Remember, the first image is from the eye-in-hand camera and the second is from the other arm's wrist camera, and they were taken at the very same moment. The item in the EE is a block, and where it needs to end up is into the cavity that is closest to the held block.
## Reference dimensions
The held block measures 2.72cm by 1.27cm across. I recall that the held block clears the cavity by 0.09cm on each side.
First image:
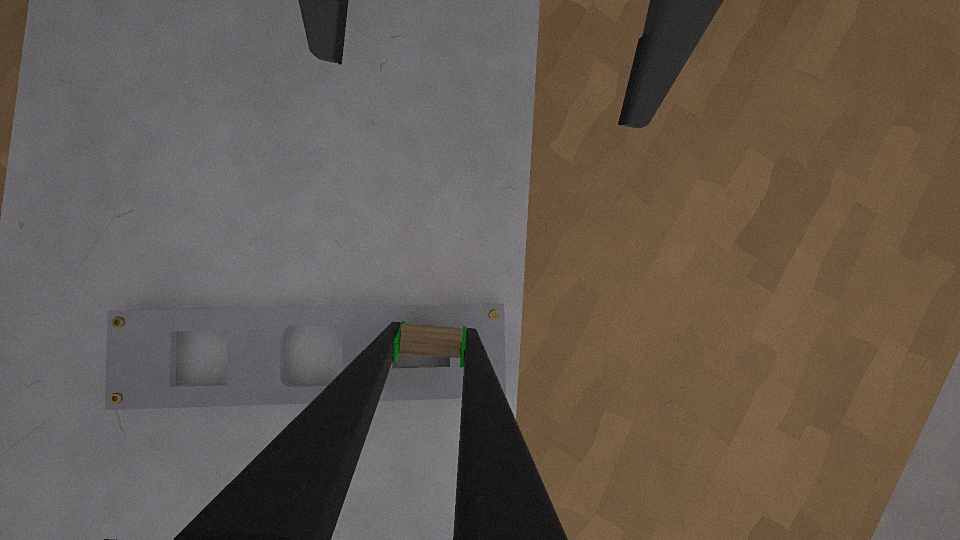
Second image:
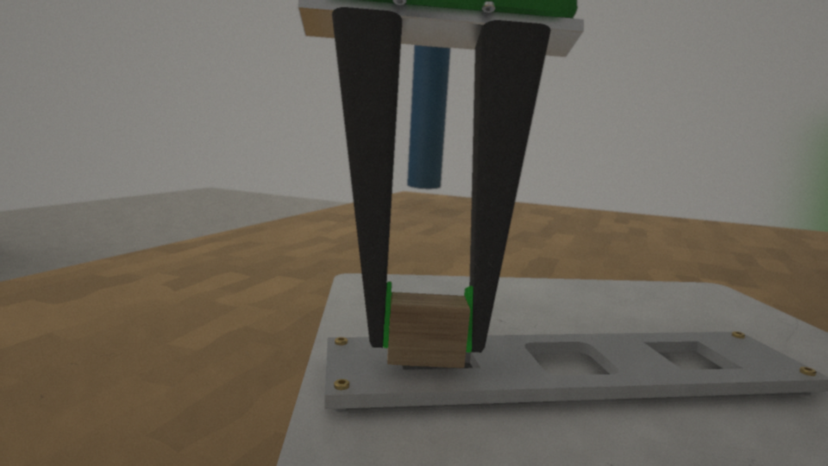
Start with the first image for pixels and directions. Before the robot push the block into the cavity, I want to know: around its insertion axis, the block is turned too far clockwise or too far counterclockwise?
Too far clockwise

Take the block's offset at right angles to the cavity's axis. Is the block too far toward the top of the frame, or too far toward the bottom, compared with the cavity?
Too far toward the top

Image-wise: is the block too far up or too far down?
Too far up

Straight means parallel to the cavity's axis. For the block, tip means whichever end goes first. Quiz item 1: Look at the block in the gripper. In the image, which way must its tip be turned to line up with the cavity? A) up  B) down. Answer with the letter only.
A

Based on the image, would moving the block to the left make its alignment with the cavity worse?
No
